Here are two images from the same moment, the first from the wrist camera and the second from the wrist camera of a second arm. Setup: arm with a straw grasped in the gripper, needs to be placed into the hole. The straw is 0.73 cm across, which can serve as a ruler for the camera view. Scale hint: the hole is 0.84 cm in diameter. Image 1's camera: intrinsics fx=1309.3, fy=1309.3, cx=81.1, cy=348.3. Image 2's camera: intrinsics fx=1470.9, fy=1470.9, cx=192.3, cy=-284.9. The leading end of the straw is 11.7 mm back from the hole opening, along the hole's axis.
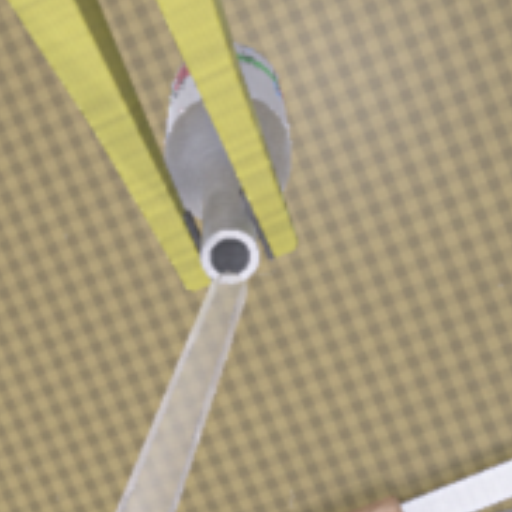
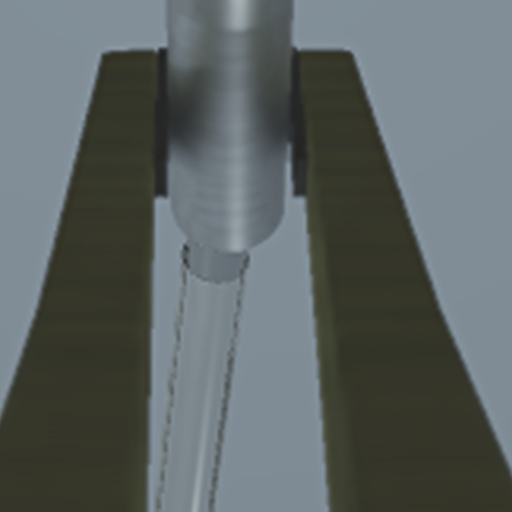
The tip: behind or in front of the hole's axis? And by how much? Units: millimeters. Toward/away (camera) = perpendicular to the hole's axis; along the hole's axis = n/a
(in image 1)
2 mm behind

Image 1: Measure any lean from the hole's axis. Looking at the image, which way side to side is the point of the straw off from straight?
Right

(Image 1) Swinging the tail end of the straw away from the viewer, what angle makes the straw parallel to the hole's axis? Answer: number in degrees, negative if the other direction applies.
+4

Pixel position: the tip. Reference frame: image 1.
(229, 289)

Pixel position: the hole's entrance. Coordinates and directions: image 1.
(230, 257)

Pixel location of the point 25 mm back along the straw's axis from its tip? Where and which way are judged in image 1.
(212, 334)

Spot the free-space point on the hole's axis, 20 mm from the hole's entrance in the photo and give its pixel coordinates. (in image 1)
(230, 295)

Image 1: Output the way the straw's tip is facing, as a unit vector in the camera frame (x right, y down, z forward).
[0.22, -0.36, 0.91]

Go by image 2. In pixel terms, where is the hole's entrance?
(227, 202)

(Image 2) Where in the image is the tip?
(215, 256)

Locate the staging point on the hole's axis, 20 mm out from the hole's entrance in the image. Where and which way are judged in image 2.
(226, 318)

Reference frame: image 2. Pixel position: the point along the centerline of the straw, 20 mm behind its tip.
(200, 381)

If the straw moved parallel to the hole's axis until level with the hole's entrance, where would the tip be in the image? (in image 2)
(216, 186)

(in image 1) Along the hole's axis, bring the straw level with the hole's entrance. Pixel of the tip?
(228, 267)

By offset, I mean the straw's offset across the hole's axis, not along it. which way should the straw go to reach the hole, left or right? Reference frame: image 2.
right
